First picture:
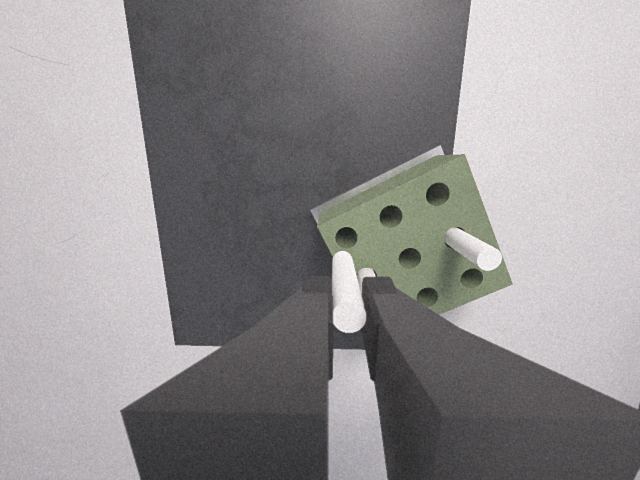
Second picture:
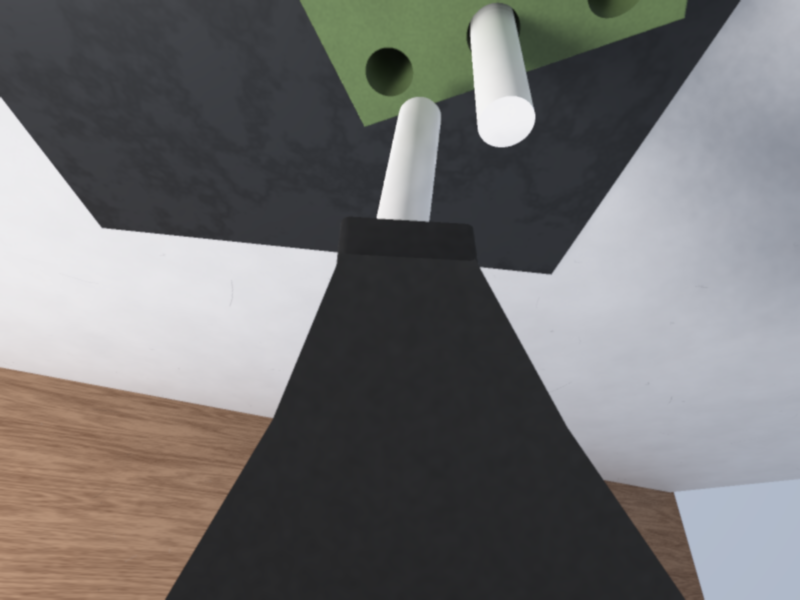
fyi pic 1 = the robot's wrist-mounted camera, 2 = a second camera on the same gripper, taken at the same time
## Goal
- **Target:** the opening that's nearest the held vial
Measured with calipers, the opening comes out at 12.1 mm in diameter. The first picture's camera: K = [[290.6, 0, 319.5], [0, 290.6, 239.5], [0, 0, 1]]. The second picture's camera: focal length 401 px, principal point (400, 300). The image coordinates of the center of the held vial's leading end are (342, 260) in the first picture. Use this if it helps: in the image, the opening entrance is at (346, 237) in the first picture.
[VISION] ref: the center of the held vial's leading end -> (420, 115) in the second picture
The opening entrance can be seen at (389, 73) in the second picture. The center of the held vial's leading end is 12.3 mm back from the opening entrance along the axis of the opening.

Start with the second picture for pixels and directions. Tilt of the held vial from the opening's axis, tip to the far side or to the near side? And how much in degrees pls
Near side, 1°
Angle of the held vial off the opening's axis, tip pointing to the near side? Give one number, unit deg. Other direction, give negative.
+1
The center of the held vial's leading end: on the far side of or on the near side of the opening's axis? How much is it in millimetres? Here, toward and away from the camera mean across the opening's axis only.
Far side, 2.6 mm
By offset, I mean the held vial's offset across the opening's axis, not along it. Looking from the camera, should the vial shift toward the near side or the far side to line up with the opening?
Near side
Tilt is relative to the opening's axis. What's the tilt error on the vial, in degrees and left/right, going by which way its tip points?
4° right
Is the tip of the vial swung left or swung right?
It's swung right.
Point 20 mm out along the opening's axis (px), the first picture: (348, 248)
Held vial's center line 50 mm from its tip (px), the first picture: (347, 300)
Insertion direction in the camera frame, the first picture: [0.03, -0.27, 0.96]
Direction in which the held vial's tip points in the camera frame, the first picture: [0.04, -0.20, 0.98]
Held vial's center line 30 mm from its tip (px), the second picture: (405, 202)
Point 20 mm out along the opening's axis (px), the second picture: (382, 120)
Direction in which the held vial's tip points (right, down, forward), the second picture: [0.12, -0.83, 0.54]
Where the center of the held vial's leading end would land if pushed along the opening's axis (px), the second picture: (421, 86)
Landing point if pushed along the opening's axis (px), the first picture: (341, 252)
